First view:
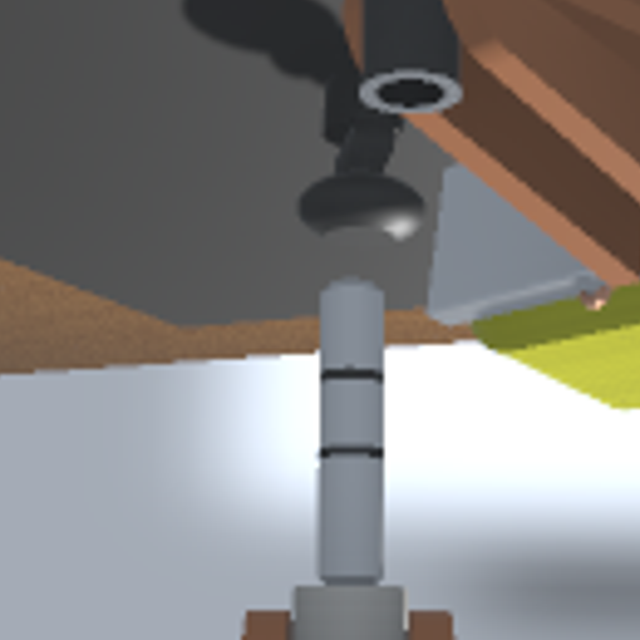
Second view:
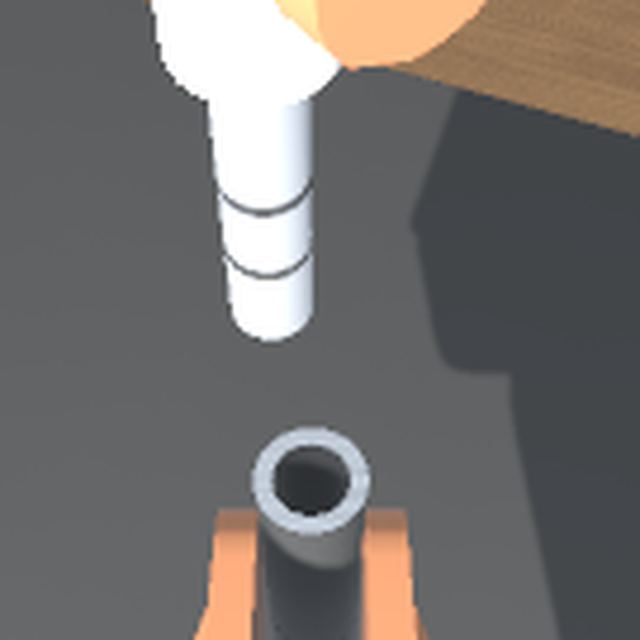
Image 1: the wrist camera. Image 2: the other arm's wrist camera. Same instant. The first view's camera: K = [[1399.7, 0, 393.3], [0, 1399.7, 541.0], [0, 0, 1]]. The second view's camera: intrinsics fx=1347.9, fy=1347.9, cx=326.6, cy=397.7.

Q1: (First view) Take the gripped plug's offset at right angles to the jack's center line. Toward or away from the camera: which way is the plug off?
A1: Toward the camera

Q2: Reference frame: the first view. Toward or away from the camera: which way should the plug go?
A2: Away from the camera

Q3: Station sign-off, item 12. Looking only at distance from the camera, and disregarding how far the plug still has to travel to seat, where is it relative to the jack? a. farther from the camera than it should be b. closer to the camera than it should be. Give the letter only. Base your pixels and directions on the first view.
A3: b

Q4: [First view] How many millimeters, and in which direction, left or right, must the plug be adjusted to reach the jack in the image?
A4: 5.6 mm, right
